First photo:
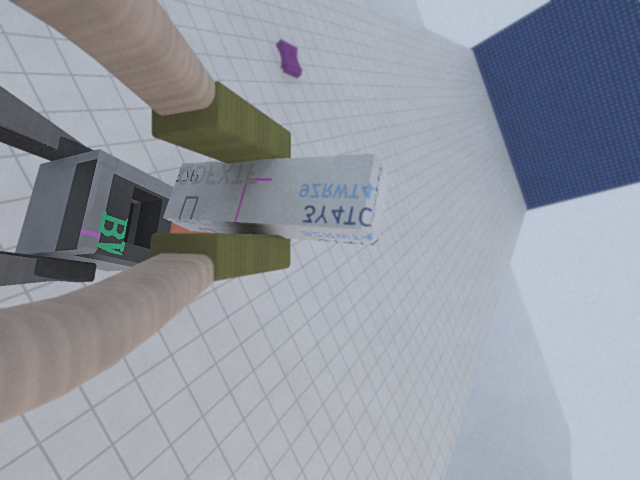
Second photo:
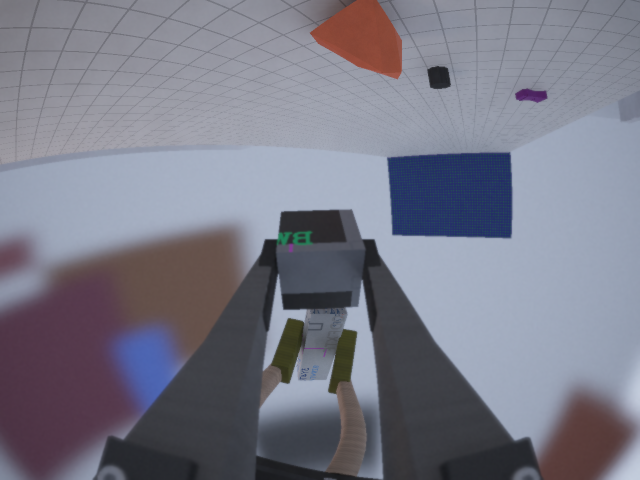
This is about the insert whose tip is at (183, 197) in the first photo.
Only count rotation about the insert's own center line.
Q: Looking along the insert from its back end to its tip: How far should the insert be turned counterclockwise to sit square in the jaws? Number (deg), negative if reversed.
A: 19
